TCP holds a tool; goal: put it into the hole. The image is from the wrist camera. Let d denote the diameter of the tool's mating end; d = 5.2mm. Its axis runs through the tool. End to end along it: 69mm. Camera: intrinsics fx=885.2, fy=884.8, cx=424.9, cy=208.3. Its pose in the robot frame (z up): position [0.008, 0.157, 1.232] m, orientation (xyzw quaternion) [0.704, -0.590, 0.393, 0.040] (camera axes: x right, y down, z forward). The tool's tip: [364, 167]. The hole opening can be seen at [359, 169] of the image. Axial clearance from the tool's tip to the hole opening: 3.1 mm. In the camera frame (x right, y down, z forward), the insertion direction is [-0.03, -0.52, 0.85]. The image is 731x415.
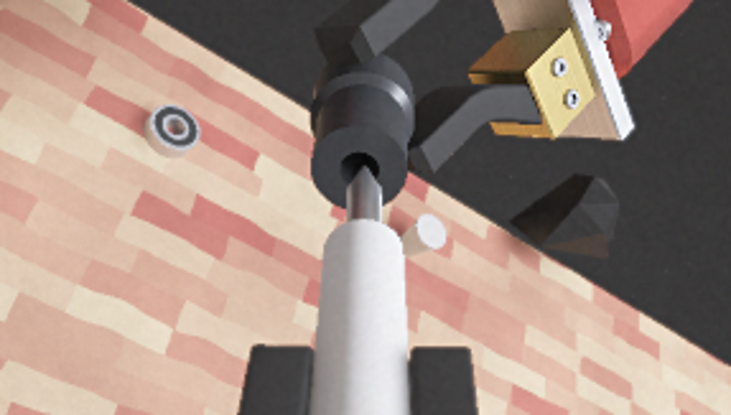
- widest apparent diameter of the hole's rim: 40 px
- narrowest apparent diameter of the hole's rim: 35 px
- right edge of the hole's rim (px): [379, 171]
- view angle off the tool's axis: 29°
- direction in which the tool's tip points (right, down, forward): [-0.05, -0.52, 0.85]
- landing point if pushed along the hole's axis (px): [365, 158]

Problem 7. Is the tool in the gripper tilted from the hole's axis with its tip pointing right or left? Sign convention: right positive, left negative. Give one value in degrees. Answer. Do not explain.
-1

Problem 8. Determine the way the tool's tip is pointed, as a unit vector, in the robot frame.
[0.88, -0.25, -0.41]

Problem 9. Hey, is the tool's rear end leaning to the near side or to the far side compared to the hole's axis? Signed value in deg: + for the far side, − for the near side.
0

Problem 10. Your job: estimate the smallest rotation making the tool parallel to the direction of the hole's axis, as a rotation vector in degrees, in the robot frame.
[0, 0, -1]

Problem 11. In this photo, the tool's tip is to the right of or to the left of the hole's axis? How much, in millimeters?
0.9 mm right

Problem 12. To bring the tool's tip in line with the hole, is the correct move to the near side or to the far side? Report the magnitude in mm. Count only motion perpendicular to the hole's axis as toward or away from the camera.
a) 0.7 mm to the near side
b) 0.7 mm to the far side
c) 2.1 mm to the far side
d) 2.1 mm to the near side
c

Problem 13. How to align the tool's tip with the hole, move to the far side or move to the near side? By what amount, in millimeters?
2.1 mm to the far side
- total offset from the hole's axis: 2.3 mm
